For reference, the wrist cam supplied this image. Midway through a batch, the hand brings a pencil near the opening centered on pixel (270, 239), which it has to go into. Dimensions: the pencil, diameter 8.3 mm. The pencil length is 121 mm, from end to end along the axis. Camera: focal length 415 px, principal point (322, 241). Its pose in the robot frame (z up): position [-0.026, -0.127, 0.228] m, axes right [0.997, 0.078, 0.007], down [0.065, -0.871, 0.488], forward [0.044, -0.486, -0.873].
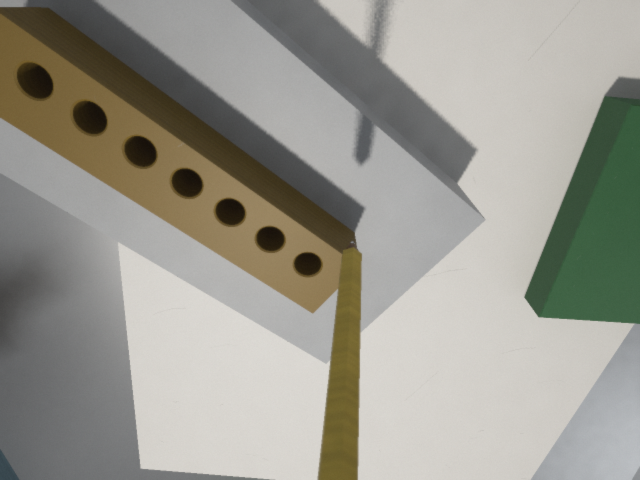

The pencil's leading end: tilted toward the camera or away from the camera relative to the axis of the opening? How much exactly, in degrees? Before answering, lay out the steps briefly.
Leading end at (352, 242)
50 mm back along its center line: (347, 316)
If it were straight, that would be at (363, 322)
The difference has a component of 5.3 px toward the camera
At about 2.6 px/mm, that's 5.3 / 2.6 = 2.0 mm
Its rear end leans asin(2.0 / 50) = 2° that way, so its leading end points away from the camera
Answer: Away, 2 deg
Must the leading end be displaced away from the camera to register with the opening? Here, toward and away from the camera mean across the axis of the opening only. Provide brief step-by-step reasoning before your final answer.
Leading end at (352, 242), opening at (270, 239)
Gap along the axis ≈ 9.0 mm
Pushed straight in, it lands at (350, 231)
Its miss has a component of 11.1 px toward the camera
Scale that way ≈ 2.05 px/mm
Offset = 11.1 / 2.05 = 5.4 mm
Answer: Yes
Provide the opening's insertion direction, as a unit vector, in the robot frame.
[0.00, 0.00, -1.00]
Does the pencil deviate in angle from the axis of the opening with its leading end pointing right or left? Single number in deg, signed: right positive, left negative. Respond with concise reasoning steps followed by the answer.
Leading end at (352, 242)
50 mm back along its center line: (347, 316)
If it were straight, that would be at (363, 322)
The difference has a component of 16.7 px left
At about 3.3 px/mm, that's 16.7 / 3.3 = 5.1 mm
Its rear end leans asin(5.1 / 50) = 6° that way, so its leading end points right
Answer: 6
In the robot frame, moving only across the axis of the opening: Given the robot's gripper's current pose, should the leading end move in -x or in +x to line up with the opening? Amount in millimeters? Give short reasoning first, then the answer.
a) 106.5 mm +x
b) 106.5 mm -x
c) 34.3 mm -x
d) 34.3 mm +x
Move right ≈ -34.5 mm, along [1.00, 0.03, 0.00]
Move away from the camera ≈ 5.4 mm, along [0.03, -1.00, 0.00]
x: -34.5 × 1.0 + 5.4 × 0.03 = -34.3 mm
Answer: c
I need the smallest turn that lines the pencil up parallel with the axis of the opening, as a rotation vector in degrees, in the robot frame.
[2, 6, 0]
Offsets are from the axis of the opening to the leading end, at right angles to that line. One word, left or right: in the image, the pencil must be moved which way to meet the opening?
left
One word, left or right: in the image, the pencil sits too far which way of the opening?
right
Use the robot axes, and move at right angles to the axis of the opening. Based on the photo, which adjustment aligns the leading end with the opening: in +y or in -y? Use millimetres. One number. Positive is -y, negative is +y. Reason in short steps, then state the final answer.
Move right ≈ -34.5 mm, along [1.00, 0.03, 0.00]
Move away from the camera ≈ 5.4 mm, along [0.03, -1.00, 0.00]
y: -34.5 × 0.03 + 5.4 × -1.0 = -6.4 mm
Answer: 6.4
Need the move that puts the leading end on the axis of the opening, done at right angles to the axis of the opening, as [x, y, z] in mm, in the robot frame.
[-34.3, -6.4, 0.0]
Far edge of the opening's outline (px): (270, 251)
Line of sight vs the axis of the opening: 30 deg
